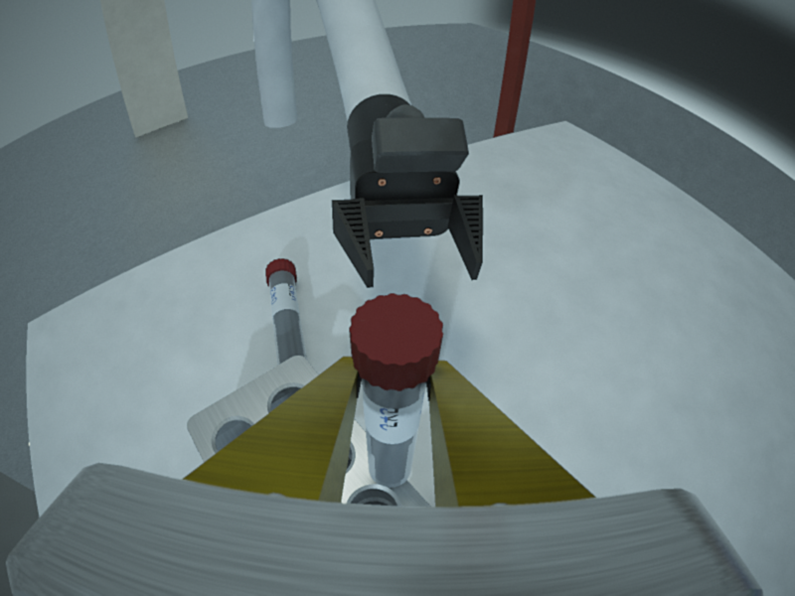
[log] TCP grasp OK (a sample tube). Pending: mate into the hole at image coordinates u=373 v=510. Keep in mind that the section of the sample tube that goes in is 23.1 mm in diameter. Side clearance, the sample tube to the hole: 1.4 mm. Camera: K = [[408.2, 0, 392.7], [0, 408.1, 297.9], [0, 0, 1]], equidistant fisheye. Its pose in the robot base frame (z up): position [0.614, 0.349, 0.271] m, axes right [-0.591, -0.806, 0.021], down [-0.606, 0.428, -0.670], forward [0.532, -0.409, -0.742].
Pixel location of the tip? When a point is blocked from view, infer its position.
[389, 468]
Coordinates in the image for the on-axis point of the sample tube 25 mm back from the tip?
[390, 450]
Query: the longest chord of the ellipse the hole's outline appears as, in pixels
50
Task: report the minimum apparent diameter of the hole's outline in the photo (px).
46
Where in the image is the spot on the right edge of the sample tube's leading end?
[408, 467]
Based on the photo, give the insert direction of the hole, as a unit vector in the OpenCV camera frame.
[-0.02, 0.67, 0.74]
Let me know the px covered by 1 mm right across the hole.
1.9
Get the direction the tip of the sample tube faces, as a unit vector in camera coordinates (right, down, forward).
[-0.02, 0.70, 0.71]
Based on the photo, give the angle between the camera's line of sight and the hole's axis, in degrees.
12
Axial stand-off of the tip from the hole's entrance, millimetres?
Hard to tell when looking along the axis: roughly 0 to 13 mm. A side view would help.
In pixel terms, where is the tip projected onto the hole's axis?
[373, 510]
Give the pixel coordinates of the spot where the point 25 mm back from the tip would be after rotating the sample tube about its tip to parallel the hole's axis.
[390, 452]
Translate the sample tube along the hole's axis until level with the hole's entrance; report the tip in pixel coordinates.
[389, 468]
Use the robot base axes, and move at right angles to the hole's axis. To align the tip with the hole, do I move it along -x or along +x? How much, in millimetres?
14.4 mm -x
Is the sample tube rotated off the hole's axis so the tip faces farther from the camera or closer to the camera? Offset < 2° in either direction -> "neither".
Closer
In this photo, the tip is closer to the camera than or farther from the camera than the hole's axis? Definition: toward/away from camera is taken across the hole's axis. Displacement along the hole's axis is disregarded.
Farther
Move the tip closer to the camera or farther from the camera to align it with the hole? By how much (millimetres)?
23.7 mm closer
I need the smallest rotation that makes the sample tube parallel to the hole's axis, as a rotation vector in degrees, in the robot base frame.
[-2, -2, 0]
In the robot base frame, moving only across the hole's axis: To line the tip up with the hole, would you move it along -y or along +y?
+y
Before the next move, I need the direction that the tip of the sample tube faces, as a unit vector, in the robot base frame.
[-0.04, 0.03, -1.00]
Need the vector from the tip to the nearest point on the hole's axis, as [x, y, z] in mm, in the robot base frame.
[-14.4, 20.9, 0.0]
